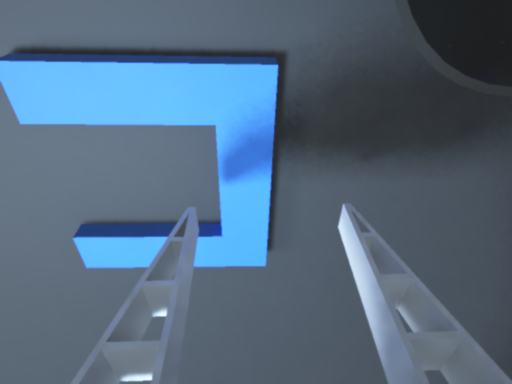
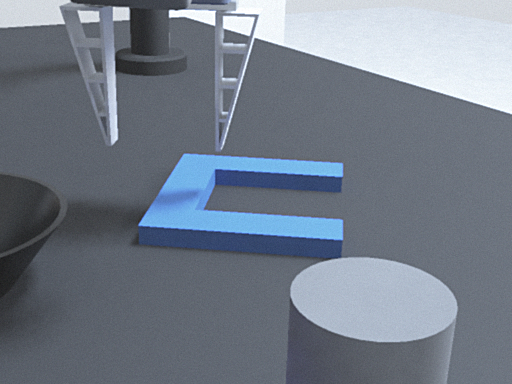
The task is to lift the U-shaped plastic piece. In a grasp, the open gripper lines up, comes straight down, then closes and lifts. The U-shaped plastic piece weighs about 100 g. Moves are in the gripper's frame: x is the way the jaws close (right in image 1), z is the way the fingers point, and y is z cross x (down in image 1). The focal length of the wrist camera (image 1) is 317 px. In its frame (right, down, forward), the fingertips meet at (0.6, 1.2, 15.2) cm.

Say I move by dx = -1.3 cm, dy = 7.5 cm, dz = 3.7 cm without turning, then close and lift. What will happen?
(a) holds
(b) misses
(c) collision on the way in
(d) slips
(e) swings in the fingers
c

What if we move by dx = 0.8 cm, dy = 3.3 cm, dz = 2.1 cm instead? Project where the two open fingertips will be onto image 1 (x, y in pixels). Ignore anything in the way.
(221, 236) and (337, 233)
